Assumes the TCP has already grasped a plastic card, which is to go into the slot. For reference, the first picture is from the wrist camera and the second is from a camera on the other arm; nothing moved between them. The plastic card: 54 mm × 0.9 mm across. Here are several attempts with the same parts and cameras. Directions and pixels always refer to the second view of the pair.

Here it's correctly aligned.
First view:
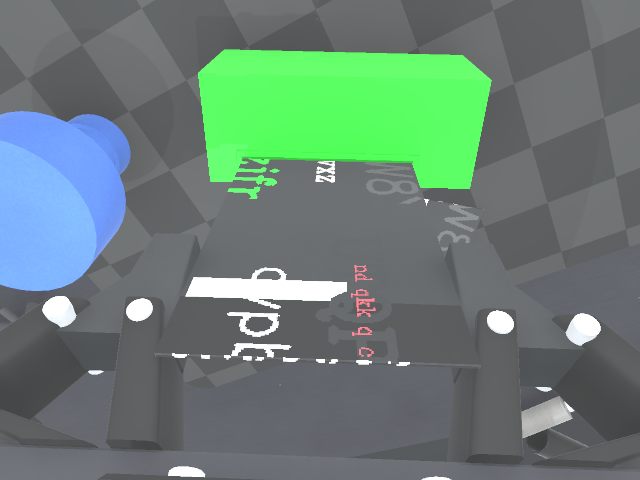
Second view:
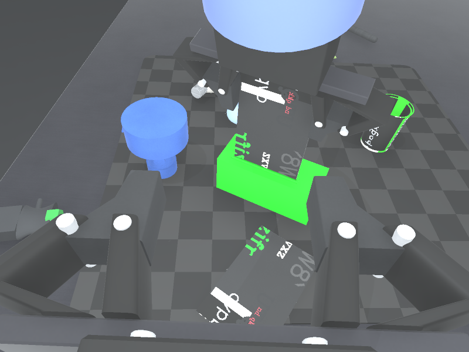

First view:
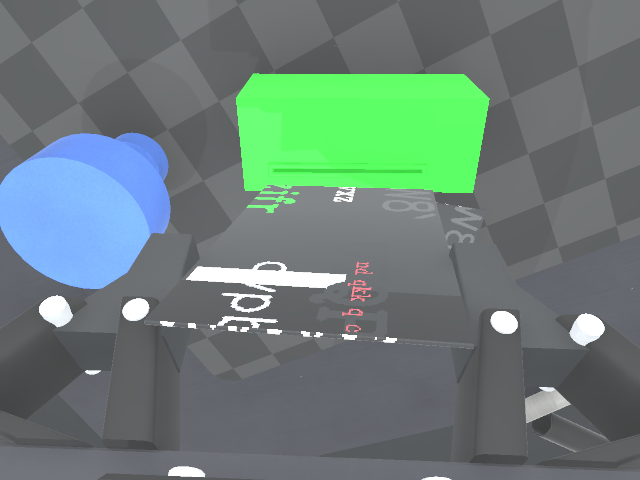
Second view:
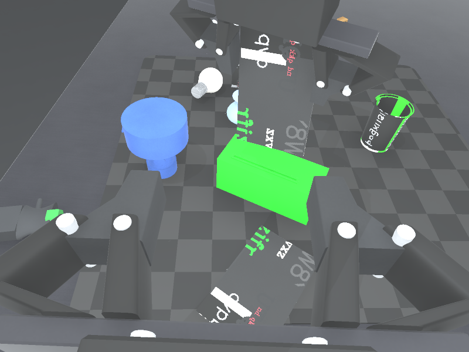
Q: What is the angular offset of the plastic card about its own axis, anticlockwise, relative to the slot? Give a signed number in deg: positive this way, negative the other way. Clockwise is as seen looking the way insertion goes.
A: 1

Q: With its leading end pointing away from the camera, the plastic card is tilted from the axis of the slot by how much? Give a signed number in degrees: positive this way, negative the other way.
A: -10

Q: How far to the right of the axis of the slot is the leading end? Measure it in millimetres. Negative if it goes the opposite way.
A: 0.5
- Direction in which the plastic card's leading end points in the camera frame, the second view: [-0.03, 0.78, 0.62]

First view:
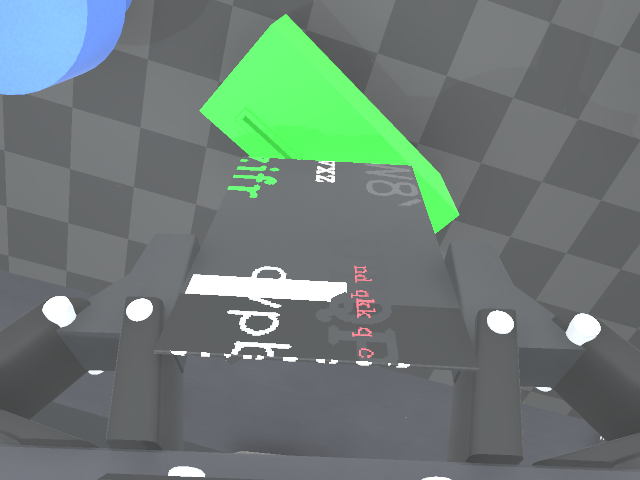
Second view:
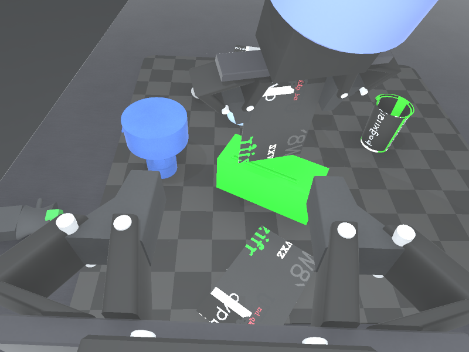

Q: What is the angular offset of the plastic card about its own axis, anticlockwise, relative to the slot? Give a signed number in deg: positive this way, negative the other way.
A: 41

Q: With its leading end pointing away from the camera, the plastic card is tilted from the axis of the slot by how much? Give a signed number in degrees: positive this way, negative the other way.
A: 2

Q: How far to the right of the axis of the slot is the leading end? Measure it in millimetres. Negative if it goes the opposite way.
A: 2.8
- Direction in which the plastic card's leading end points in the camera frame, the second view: [-0.08, 0.63, 0.77]

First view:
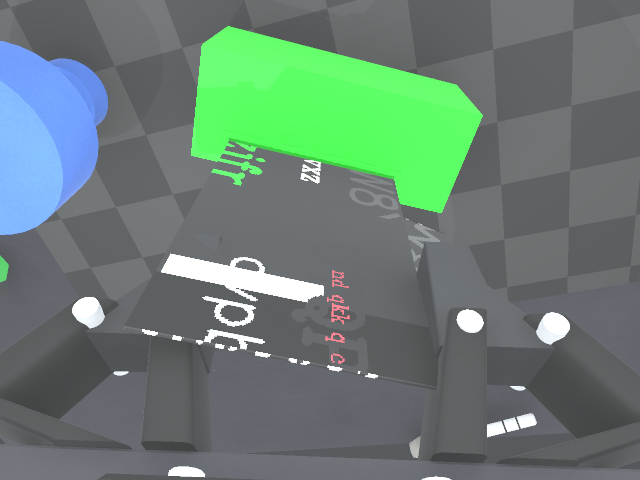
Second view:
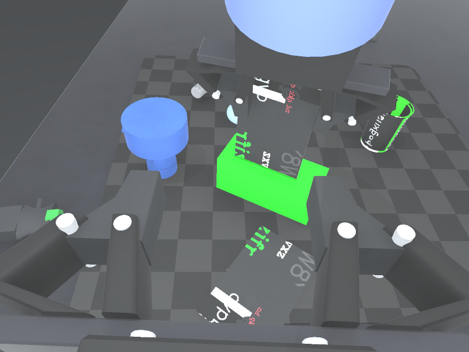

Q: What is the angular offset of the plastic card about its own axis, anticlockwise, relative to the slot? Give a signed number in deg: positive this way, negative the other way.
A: 0

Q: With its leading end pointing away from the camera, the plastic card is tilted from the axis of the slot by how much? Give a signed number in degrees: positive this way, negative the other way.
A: 0

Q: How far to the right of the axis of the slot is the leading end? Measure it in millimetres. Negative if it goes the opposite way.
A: 0.2
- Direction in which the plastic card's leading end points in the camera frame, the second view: [-0.06, 0.66, 0.75]

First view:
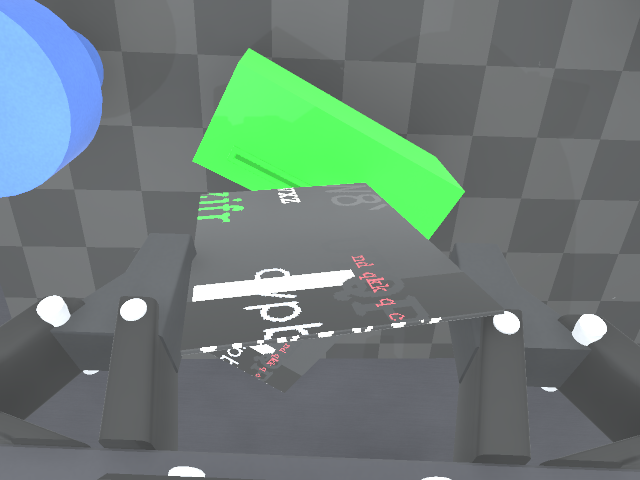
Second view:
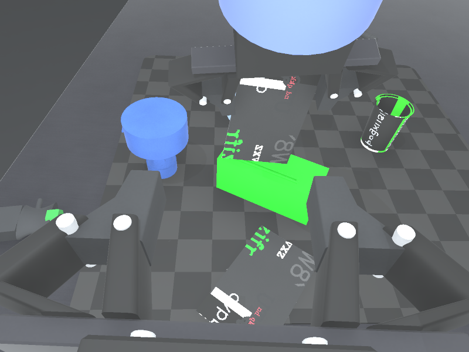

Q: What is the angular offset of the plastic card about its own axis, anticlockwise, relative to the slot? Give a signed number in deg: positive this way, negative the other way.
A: 30

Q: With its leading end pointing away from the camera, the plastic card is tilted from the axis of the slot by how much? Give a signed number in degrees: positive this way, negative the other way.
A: -8

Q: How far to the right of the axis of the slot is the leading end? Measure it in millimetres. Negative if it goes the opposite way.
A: -8.4
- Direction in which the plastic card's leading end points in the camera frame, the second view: [-0.19, 0.73, 0.66]

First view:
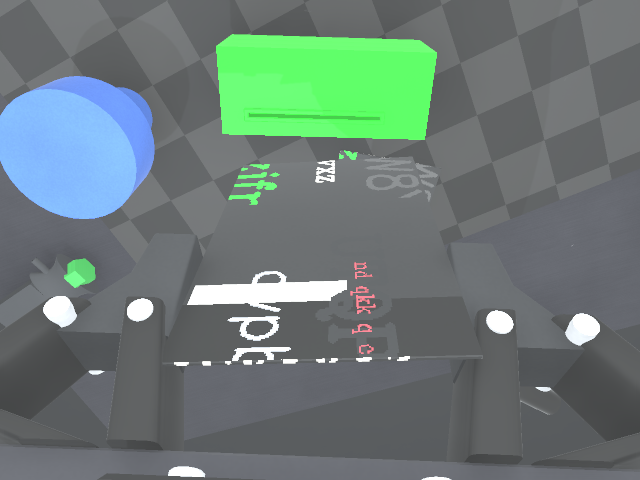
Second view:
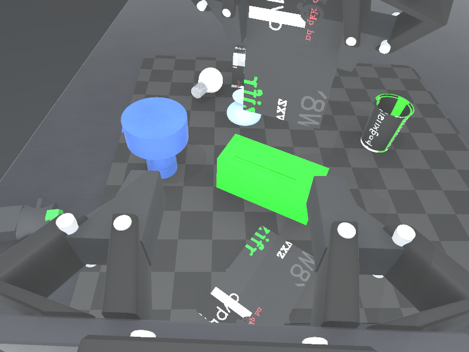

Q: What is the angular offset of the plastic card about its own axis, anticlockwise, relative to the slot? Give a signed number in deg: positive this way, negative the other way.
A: 5

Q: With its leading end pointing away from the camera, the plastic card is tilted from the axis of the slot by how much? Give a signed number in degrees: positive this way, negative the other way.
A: 1

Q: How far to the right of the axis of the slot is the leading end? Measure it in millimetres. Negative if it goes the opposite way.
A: 4.5
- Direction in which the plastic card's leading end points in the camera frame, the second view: [-0.02, 0.64, 0.76]
